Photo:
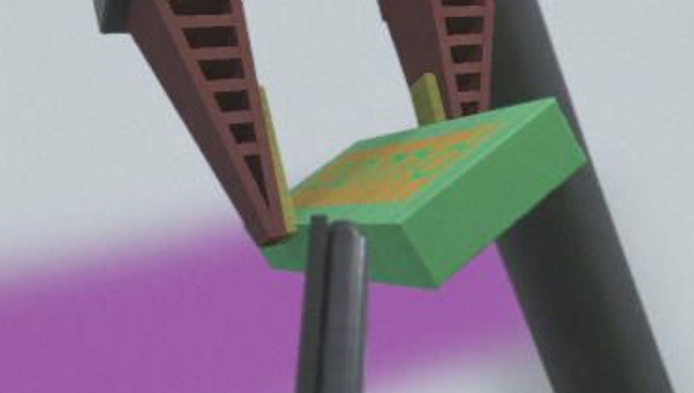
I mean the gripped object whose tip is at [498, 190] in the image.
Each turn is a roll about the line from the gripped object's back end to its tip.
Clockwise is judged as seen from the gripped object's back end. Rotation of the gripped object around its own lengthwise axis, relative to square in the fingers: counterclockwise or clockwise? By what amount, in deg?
27 degrees clockwise

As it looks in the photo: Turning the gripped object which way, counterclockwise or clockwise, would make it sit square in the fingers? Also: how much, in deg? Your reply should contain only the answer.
27 degrees clockwise
